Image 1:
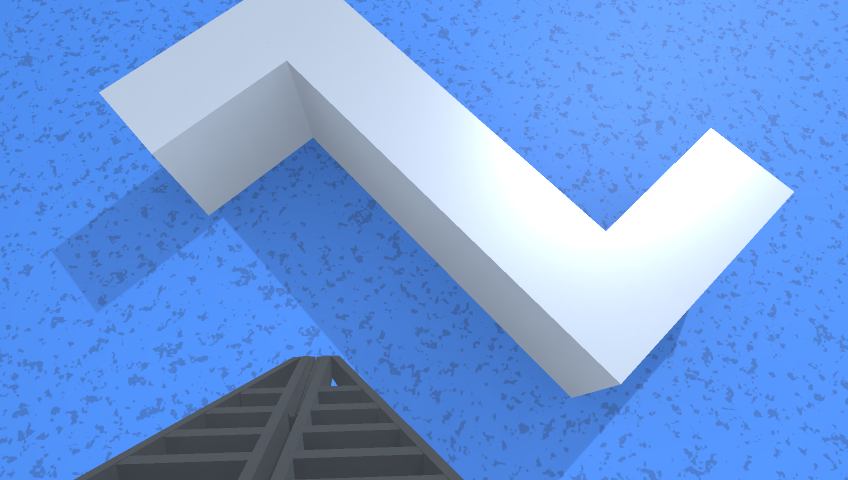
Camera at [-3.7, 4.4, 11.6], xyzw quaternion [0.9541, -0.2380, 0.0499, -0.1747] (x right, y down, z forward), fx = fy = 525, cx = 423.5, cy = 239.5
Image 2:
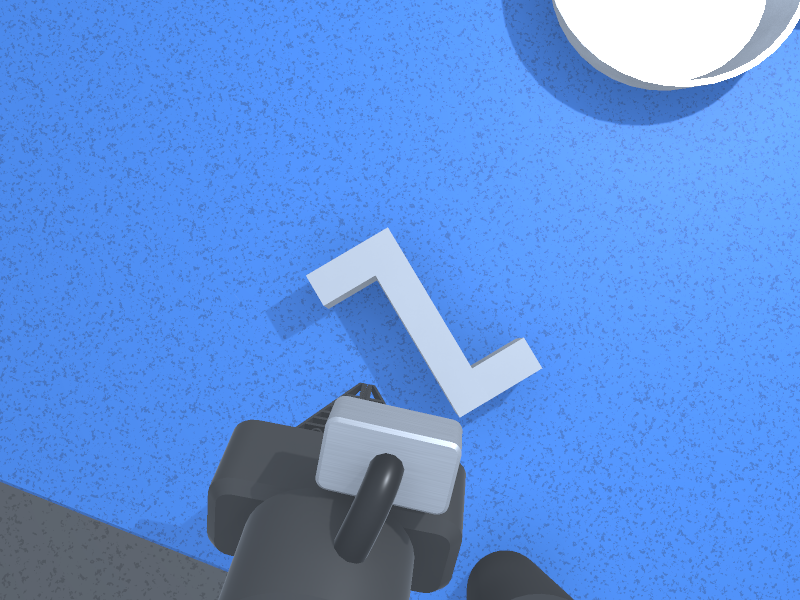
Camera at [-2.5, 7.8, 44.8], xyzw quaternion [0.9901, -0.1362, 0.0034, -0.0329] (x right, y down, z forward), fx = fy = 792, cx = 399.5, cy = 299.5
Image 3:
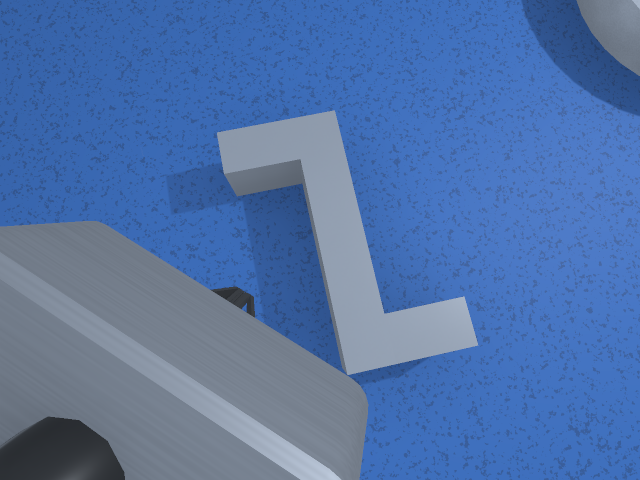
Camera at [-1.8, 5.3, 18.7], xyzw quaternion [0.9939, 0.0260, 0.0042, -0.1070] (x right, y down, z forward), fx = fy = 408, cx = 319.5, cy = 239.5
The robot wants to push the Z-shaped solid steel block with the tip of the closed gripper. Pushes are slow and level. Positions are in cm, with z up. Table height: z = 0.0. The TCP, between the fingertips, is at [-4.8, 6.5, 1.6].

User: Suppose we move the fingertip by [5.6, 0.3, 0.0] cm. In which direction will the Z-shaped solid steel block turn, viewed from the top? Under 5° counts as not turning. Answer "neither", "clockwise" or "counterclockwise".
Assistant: counterclockwise

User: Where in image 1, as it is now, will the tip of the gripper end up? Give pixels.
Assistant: [558, 223]

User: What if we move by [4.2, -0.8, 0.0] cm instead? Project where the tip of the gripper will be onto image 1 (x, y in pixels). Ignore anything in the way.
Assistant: [531, 300]

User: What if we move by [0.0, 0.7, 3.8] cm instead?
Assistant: [238, 276]
